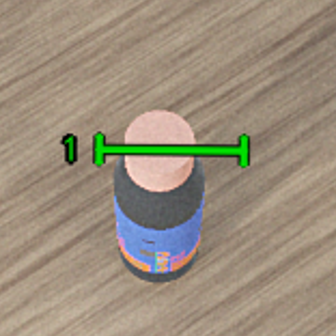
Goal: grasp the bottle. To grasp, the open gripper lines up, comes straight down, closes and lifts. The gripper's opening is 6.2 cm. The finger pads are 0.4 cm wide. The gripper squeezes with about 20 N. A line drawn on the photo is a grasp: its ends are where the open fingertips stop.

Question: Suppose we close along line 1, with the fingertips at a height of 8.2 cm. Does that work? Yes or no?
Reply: No
